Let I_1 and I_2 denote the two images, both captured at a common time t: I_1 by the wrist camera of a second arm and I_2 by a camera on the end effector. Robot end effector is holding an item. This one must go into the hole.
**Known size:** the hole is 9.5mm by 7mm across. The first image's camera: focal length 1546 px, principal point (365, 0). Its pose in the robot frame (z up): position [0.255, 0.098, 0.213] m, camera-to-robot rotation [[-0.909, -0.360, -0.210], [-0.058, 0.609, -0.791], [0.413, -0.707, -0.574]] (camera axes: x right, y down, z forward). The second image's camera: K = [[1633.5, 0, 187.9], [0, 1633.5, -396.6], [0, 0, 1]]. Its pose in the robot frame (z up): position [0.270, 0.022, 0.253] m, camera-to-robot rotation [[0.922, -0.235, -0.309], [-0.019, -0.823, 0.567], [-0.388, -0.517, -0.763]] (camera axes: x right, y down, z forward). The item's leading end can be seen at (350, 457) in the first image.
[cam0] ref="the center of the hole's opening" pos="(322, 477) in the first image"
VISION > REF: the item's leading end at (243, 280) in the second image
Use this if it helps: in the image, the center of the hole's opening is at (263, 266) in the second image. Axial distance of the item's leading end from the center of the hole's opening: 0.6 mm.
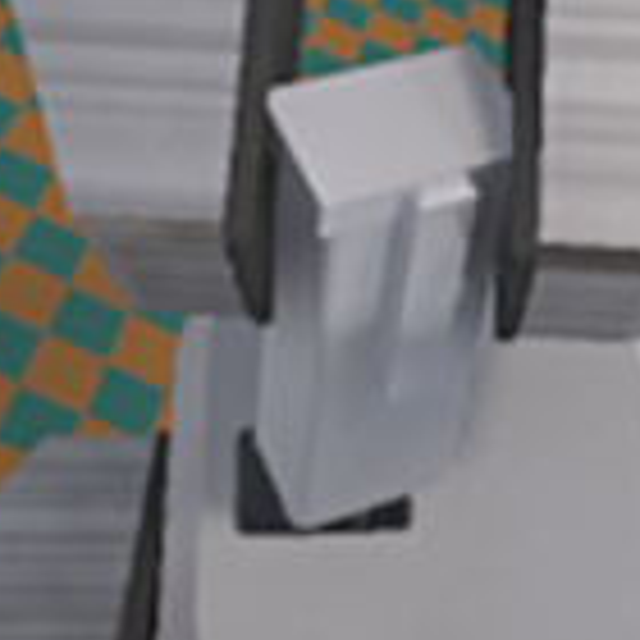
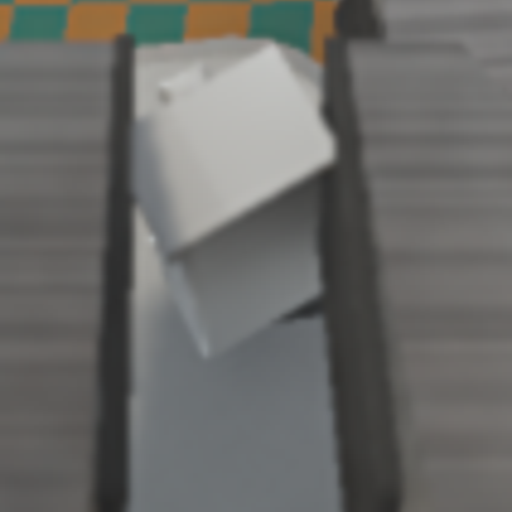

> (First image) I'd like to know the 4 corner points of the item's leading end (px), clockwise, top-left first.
(252, 434), (400, 386), (450, 481), (296, 535)

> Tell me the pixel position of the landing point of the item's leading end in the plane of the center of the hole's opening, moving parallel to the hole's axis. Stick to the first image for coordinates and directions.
(350, 464)

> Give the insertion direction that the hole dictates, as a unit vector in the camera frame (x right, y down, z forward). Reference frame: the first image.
[-0.01, 0.79, 0.62]

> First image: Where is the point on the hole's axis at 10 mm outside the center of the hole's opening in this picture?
(320, 359)

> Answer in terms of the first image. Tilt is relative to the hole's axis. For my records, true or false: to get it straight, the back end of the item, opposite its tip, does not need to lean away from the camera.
False

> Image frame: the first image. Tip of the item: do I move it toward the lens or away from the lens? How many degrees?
Toward the lens, 2.6°

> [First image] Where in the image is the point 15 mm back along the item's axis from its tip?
(377, 282)

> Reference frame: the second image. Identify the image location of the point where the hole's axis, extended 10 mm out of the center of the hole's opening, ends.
(273, 227)

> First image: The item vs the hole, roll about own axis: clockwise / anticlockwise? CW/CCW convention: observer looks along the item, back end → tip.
Anticlockwise

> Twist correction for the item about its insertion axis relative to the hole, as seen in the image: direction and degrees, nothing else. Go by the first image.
clockwise 21.5°

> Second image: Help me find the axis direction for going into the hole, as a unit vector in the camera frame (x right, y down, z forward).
[-0.02, 0.57, 0.82]

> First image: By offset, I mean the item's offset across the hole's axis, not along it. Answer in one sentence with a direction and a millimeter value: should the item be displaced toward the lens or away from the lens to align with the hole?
It should be displaced 1 mm toward the lens.

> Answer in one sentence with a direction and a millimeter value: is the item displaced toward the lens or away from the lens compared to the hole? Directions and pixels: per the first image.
It is displaced 1 mm away from the lens.

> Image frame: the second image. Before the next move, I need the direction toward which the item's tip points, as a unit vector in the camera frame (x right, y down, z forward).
[0.07, 0.60, 0.79]

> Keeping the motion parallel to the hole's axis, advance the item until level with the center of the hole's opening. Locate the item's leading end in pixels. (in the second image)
(242, 282)

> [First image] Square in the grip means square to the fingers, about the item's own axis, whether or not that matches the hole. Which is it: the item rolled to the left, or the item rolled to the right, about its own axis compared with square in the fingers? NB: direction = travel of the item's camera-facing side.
Right

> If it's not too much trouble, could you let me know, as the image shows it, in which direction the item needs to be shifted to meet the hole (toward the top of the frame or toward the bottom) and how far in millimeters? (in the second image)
Toward the top of the frame, 1 mm

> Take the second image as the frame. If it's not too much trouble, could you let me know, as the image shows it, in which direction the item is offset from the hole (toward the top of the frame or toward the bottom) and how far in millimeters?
Toward the bottom of the frame, 1 mm

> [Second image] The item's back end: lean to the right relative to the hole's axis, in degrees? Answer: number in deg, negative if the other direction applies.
-5.1

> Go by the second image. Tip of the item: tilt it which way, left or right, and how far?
5.1° to the left
